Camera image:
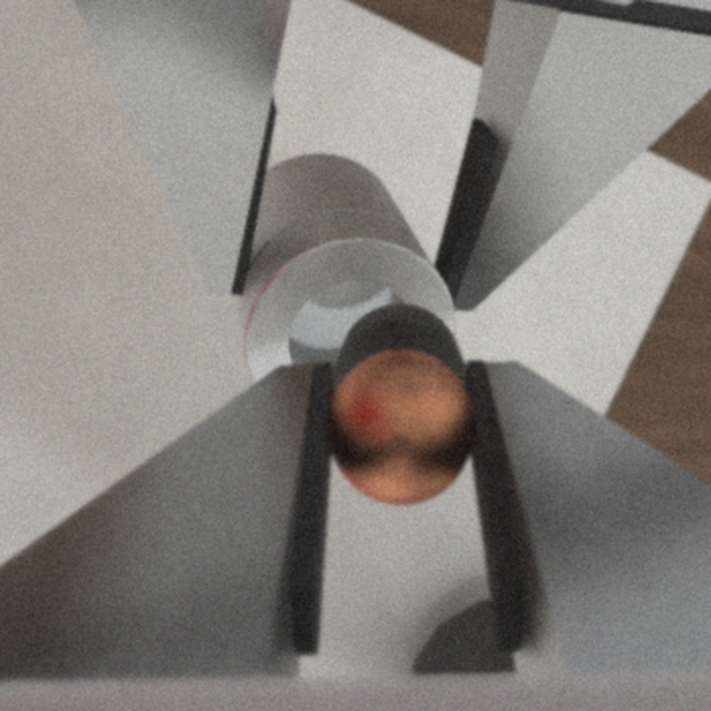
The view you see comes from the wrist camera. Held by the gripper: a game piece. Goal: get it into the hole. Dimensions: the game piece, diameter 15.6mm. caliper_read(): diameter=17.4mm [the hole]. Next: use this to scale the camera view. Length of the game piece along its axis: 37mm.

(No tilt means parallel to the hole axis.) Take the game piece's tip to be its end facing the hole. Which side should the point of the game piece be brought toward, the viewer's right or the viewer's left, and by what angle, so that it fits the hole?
The viewer's left, 5°

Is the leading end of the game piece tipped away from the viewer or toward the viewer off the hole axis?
Away

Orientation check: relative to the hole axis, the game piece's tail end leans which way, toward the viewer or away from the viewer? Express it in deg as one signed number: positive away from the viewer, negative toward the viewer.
-22

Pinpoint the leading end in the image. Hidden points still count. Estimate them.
(400, 365)

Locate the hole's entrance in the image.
(352, 339)

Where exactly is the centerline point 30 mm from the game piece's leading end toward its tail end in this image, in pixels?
(401, 426)

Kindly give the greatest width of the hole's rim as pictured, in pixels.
129 px

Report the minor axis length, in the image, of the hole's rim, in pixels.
112 px

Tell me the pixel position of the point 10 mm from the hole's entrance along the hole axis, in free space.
(365, 378)

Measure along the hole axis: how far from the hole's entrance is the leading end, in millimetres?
9.8 mm

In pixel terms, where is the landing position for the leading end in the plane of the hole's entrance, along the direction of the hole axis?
(384, 328)
